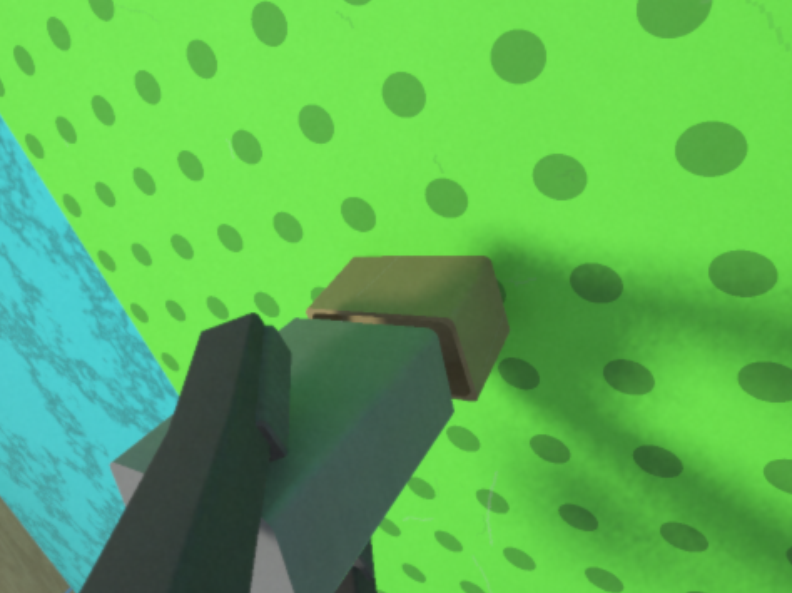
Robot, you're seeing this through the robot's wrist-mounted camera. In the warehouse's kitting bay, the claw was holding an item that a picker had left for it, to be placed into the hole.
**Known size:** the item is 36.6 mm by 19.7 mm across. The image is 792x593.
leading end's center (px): (367, 363)
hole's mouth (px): (386, 352)
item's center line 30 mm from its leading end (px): (279, 455)
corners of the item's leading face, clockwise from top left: (290, 317), (436, 328), (456, 418), (311, 392)
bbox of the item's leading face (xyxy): [290, 317, 456, 418]
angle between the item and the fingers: 36°
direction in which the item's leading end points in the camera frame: [0.57, -0.34, 0.75]
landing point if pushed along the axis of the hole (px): (392, 327)

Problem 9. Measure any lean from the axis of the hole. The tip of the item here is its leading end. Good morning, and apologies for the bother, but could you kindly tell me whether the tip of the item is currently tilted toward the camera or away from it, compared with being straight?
Away

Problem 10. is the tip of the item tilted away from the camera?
yes

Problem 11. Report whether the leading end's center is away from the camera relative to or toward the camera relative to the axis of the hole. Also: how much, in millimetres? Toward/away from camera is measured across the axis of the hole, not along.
toward, 9 mm

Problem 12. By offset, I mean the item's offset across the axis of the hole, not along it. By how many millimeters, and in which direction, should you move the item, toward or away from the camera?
9 mm away from the camera

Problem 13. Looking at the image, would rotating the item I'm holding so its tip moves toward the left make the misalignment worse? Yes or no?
No
